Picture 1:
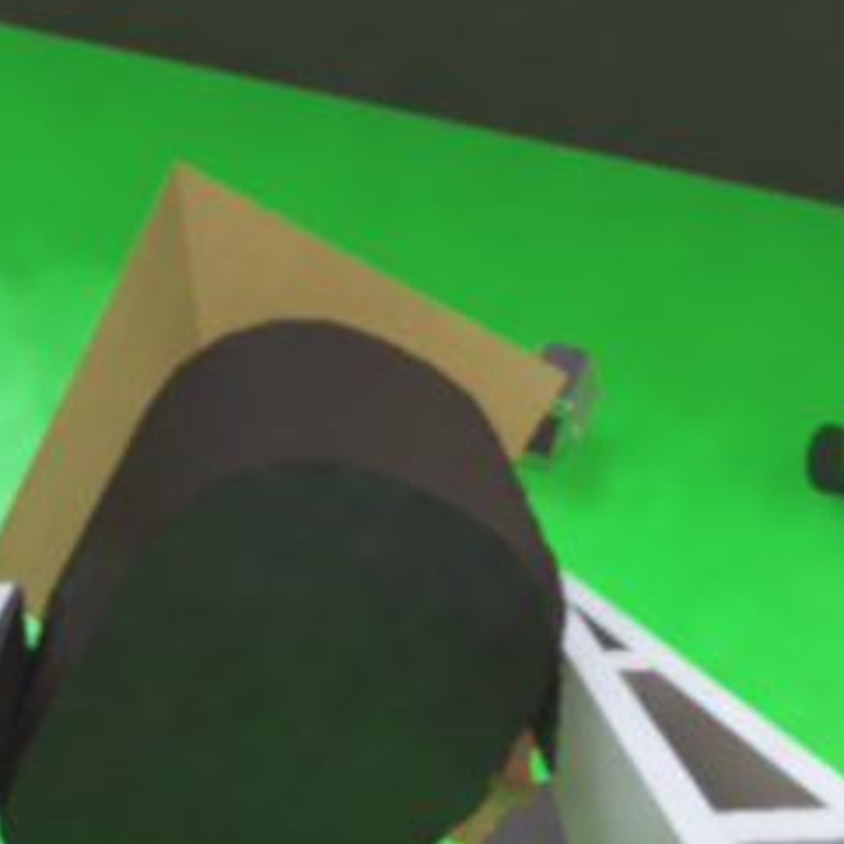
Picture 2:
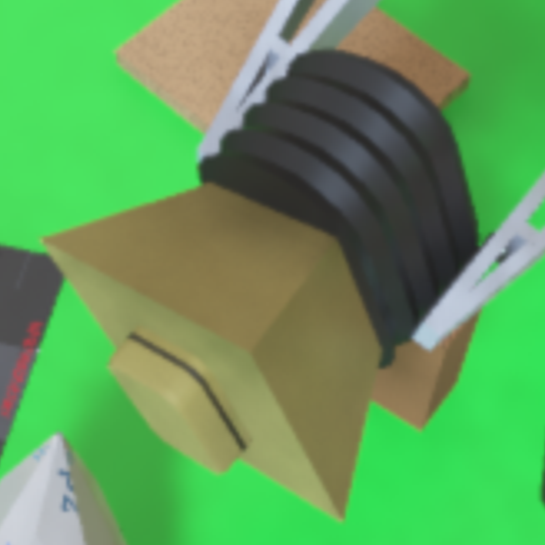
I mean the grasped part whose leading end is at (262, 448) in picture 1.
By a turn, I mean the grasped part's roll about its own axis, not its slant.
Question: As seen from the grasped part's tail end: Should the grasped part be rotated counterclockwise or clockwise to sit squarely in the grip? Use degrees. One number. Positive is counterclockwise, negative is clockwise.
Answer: 30
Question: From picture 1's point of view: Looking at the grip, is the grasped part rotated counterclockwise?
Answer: No
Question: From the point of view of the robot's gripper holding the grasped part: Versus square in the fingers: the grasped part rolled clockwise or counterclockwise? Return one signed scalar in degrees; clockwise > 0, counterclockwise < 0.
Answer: 30
